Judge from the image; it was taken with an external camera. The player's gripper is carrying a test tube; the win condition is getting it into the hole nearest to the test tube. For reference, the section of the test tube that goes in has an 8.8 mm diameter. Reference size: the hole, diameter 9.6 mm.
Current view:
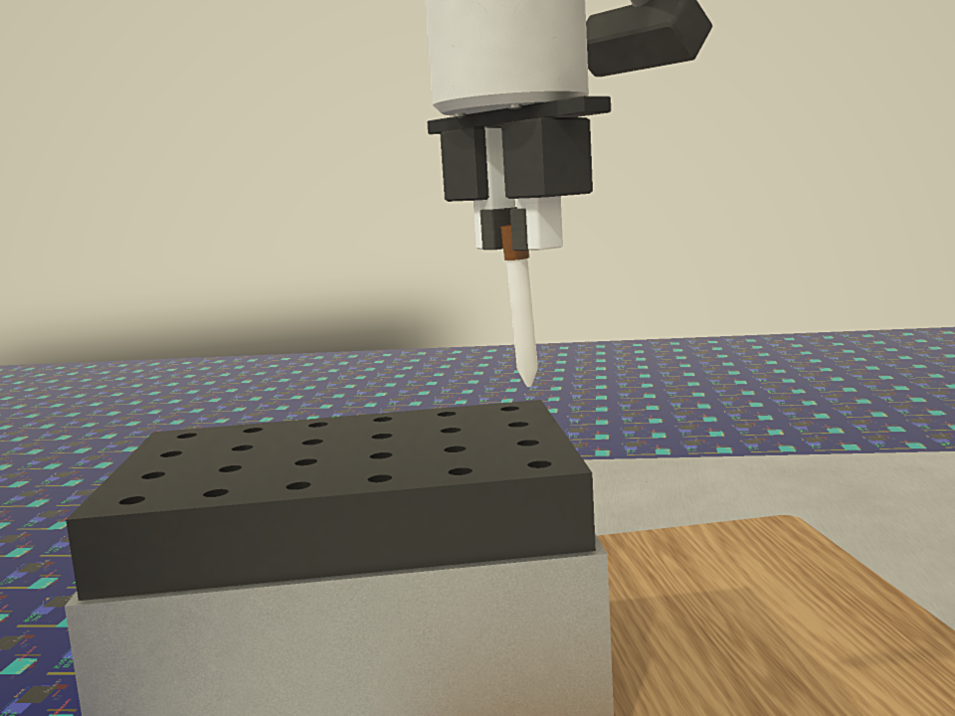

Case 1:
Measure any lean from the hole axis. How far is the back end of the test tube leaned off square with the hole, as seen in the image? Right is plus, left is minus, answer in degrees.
-2.3°

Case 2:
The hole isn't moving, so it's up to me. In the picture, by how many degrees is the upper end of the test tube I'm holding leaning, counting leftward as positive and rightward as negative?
2.3°

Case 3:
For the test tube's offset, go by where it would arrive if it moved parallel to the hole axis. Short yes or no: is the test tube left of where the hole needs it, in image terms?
No
